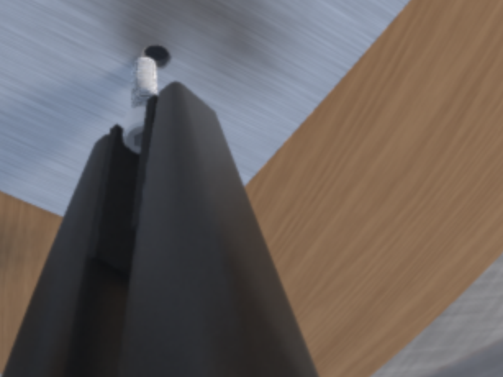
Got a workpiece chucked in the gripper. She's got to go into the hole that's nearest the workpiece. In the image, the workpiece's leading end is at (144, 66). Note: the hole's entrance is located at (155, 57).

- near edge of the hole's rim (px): (157, 46)
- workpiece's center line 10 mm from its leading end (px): (144, 97)
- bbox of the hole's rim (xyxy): [142, 46, 169, 68]
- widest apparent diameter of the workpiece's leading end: 24 px
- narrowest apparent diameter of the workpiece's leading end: 19 px
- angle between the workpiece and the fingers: 6°
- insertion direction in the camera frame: [-0.06, -0.60, 0.80]
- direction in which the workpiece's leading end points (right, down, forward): [-0.15, -0.62, 0.77]
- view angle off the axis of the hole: 33°
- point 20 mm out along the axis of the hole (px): (147, 121)
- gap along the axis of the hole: 0.4 mm
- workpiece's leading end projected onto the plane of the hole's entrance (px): (144, 65)

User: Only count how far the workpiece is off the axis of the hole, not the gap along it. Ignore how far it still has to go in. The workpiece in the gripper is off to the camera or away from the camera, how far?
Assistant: Away from the camera, 2.4 mm.

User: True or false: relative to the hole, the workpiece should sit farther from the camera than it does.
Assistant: False

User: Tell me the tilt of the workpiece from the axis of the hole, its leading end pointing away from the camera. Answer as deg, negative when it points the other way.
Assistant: -1

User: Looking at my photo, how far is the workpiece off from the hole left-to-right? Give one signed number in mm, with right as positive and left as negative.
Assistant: -2.1 mm

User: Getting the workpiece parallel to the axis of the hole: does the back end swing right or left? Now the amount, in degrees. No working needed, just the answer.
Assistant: left, 6°
